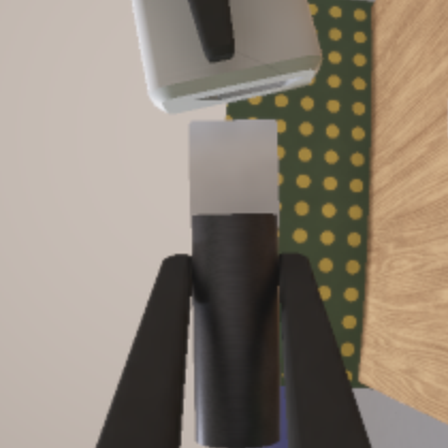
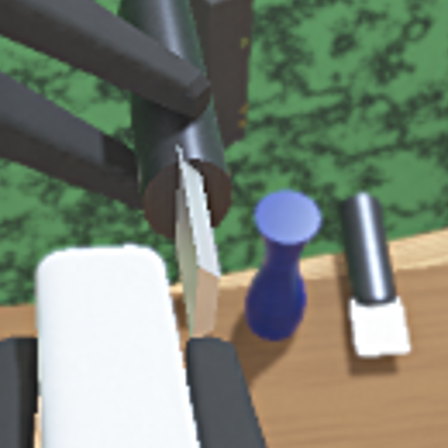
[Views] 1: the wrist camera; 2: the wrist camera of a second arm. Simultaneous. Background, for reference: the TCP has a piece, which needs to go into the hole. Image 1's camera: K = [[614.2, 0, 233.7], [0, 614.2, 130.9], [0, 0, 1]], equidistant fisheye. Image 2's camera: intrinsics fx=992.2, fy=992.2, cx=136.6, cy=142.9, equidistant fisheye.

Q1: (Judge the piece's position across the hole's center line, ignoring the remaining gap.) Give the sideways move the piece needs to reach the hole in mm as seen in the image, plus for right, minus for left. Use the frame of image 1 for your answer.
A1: +5.5 mm

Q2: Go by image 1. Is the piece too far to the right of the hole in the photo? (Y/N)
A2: N

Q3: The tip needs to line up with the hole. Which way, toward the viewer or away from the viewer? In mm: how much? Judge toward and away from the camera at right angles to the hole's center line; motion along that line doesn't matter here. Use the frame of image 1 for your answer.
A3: 15.9 mm toward
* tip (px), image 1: [233, 121]
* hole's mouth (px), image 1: [251, 90]
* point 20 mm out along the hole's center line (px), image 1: [271, 181]
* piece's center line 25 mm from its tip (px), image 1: [234, 226]
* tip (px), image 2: [206, 305]
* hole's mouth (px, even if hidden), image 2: [104, 346]
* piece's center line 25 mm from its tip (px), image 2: [185, 190]
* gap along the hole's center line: 2.5 mm
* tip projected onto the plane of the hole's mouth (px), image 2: [208, 316]
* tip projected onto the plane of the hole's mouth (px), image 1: [230, 111]
